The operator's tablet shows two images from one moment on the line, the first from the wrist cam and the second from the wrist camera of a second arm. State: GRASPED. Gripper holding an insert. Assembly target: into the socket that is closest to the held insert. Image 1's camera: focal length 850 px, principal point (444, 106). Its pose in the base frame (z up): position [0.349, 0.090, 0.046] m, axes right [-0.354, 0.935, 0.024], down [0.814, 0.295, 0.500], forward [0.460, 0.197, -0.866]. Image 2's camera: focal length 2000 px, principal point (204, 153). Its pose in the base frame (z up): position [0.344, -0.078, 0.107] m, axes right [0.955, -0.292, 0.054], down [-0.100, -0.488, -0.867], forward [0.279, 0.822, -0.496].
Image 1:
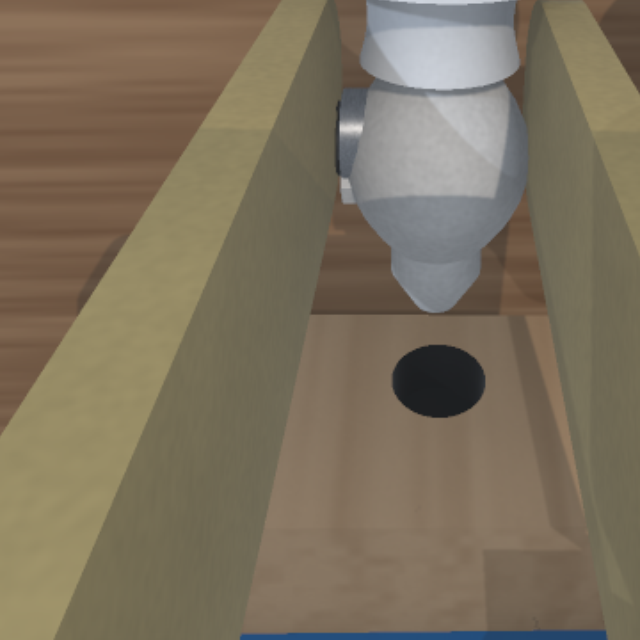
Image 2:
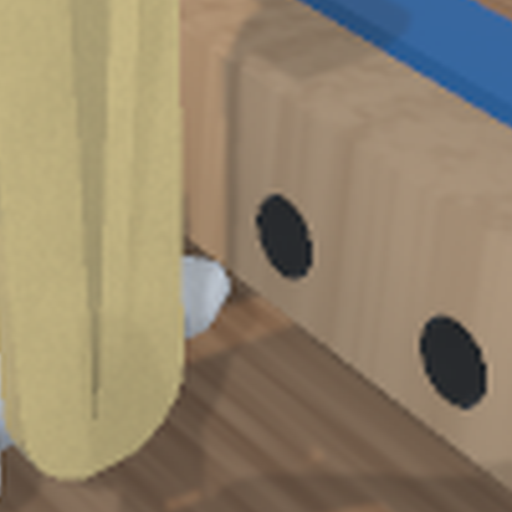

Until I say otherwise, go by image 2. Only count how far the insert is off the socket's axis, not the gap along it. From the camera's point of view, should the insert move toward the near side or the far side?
Toward the near side.
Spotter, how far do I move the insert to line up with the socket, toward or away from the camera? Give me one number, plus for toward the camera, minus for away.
+0.9 mm
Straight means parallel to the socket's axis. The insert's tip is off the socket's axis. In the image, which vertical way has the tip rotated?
Up
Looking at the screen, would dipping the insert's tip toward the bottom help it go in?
Yes
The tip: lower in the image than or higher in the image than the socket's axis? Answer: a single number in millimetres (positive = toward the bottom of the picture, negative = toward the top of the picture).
+2.0
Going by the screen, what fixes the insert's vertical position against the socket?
Bring it higher
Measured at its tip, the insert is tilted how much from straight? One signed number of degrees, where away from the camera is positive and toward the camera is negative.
-4°
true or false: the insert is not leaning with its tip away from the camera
true
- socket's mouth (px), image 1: (438, 379)
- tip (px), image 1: (435, 299)
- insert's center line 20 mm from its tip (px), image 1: (438, 142)
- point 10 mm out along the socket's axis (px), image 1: (440, 316)
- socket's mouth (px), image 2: (284, 237)
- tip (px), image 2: (217, 278)
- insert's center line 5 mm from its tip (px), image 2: (184, 293)
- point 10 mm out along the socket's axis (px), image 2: (220, 260)
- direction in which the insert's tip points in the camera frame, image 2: [0.80, -0.35, 0.48]
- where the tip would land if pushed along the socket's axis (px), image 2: (285, 253)
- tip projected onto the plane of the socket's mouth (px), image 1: (433, 366)
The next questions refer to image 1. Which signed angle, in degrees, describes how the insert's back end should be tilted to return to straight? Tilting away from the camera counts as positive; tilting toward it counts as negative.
-6°
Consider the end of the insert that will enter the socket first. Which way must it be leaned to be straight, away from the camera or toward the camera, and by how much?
Away from the camera, 6°
